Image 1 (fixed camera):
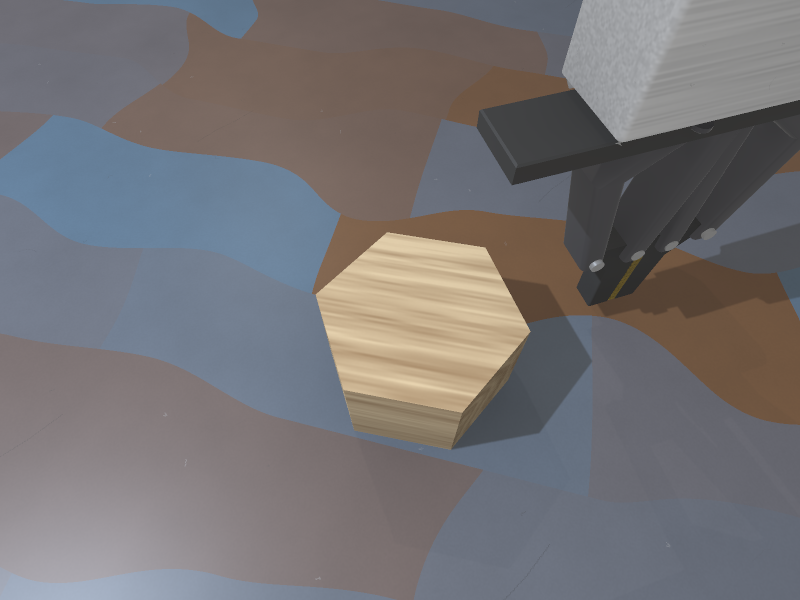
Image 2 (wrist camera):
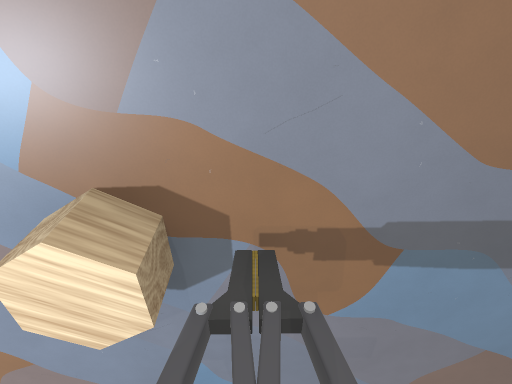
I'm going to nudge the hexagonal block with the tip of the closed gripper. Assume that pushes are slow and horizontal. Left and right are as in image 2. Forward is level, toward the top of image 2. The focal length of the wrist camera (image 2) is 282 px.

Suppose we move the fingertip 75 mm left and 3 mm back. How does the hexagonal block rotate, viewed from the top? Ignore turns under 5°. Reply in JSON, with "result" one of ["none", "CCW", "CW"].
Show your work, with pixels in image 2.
The push goes from (255, 257) to (110, 262).
In image 2, it goes mostly left.
The center of mass is at (96, 269). Projected to the push's height, it's at (101, 260).
The push's line passes through the center of mass.
Pushing left, through the center of mass, slides it with almost no turn.
Answer: {"result": "none"}

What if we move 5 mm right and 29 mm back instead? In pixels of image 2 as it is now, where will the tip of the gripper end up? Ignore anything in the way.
(263, 294)
